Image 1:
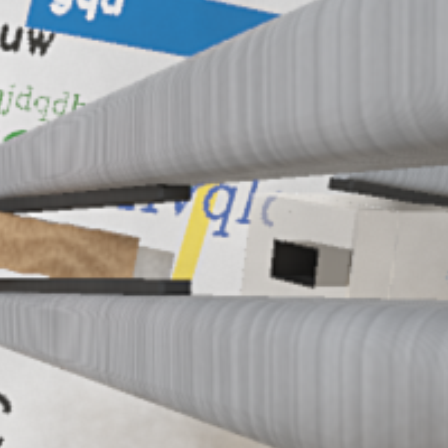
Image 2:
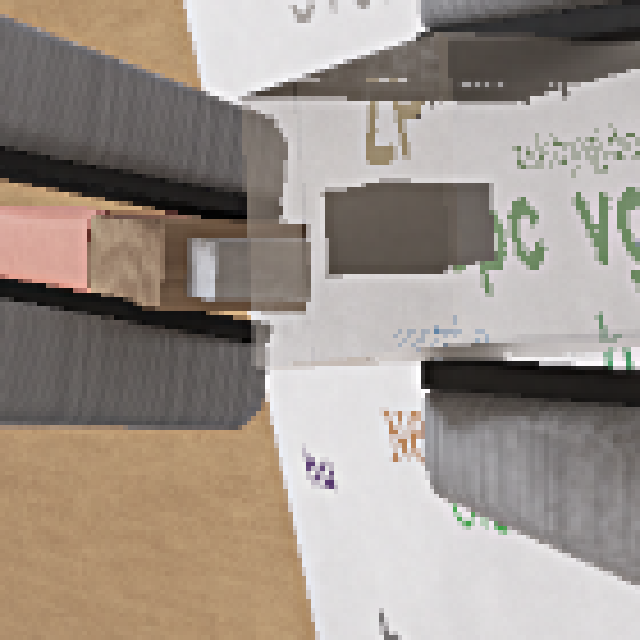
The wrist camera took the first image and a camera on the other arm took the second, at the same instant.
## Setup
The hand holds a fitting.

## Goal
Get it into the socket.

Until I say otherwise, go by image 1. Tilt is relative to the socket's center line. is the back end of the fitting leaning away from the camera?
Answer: yes
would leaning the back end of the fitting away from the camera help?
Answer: no
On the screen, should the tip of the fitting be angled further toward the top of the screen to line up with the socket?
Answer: Yes
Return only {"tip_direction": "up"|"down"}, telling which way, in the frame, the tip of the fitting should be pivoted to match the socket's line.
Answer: {"tip_direction": "up"}
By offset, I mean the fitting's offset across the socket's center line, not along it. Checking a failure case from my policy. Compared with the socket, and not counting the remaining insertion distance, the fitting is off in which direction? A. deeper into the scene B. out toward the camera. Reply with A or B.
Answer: A
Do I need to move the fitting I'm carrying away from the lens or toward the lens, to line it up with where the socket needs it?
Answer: I need to move it toward the lens.
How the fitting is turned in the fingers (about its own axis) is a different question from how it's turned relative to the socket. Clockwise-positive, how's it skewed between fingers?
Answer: +7°
